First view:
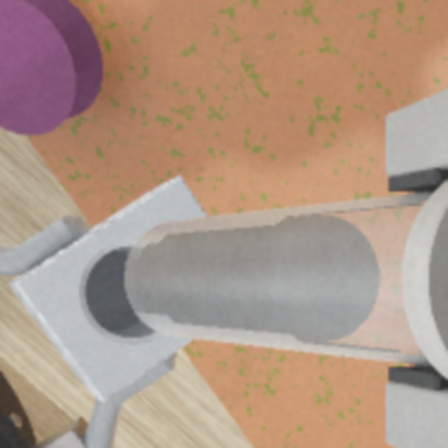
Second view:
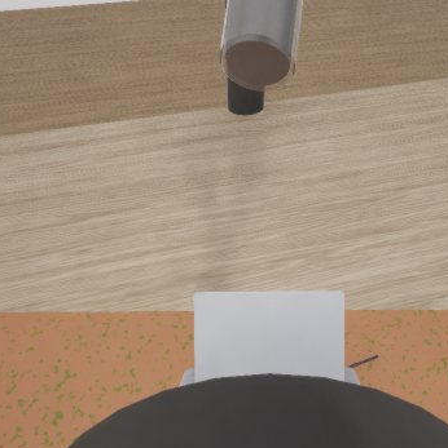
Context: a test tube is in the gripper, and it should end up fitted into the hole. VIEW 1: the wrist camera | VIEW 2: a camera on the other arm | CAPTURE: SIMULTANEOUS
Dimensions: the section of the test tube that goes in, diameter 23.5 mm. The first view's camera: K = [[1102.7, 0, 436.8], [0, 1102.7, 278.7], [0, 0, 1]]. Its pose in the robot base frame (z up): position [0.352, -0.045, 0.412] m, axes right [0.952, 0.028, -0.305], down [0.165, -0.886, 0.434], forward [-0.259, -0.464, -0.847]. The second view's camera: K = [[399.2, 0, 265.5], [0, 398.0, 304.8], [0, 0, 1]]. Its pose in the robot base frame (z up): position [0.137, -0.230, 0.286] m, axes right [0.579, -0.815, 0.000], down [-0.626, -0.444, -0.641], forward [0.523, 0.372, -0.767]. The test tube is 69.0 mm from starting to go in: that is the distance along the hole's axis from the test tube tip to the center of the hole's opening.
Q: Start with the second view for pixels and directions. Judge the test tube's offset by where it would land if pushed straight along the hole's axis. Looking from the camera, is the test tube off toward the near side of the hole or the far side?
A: Far side
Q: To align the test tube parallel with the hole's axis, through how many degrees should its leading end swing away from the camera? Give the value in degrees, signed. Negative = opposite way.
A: 9
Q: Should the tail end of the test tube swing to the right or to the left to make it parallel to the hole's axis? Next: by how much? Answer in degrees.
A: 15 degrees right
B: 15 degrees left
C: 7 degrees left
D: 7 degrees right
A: C
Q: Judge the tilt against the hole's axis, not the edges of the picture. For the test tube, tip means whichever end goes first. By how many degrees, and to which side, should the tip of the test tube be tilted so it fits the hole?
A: 7° to the right
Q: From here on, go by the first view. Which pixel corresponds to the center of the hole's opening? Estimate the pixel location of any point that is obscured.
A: (134,291)
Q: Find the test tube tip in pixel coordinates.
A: (179,278)
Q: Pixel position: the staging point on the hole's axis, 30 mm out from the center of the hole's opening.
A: (151,292)
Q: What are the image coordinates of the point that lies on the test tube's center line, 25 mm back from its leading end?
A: (230,278)
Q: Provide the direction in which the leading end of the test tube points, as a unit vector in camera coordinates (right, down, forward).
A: [-0.57, 0.00, 0.82]
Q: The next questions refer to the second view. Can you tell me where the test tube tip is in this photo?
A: (256,68)
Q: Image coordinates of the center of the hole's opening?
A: (267,292)
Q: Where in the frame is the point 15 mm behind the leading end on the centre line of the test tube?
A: (262,24)
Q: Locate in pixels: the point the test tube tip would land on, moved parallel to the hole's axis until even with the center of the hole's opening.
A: (259,292)
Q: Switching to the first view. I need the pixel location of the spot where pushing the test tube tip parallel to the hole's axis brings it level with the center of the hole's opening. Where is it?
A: (133,279)
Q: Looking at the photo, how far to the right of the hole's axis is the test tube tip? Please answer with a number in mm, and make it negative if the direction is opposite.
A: -0.1
